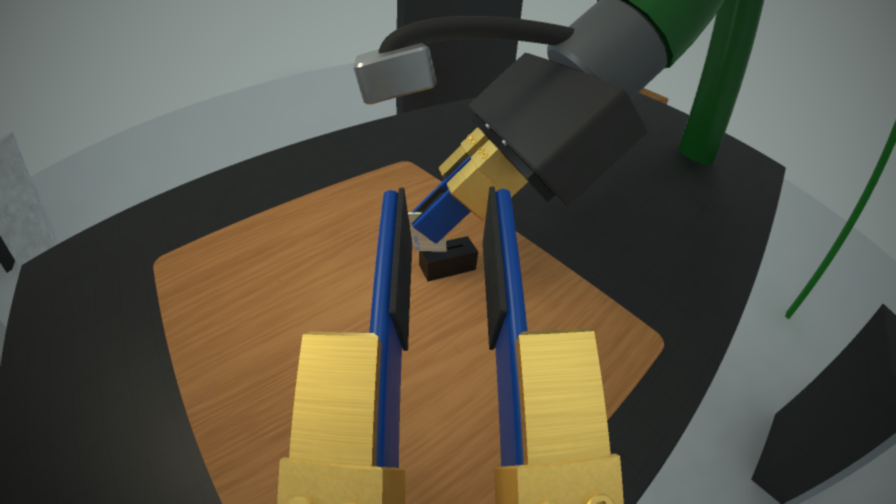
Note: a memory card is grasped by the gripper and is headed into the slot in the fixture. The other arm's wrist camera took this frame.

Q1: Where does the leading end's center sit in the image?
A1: [430, 250]
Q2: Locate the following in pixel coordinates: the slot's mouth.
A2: [448, 248]
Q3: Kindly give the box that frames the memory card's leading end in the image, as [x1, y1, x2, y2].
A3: [414, 249, 446, 251]
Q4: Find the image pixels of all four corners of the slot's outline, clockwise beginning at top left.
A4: [432, 250], [462, 244], [463, 246], [433, 253]
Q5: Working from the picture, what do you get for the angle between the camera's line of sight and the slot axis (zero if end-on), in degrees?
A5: 49.9°
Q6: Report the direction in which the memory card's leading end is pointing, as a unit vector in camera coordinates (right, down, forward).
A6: [0.09, 0.79, 0.60]
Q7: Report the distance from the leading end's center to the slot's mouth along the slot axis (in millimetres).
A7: 2.0 mm
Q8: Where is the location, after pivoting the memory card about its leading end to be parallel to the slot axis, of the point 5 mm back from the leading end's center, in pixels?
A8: [430, 245]
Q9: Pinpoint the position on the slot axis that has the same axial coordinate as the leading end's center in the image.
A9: [448, 246]
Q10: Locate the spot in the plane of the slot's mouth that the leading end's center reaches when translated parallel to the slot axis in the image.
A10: [430, 252]
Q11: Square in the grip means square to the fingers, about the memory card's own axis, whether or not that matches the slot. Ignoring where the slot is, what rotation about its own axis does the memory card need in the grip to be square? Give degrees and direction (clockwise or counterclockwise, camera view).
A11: 20.8° counterclockwise
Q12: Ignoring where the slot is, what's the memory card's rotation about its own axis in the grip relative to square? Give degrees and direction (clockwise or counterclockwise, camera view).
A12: 20.8° clockwise
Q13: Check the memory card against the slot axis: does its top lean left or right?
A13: left
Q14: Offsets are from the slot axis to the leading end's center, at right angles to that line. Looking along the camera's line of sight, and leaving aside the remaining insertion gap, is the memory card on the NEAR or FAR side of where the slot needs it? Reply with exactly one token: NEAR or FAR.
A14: NEAR
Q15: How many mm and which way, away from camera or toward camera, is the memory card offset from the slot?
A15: 5.6 mm toward the camera.
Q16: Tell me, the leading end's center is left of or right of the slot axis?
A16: left
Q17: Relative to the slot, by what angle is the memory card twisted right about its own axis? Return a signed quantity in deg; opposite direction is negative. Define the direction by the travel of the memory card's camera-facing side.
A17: -30.8
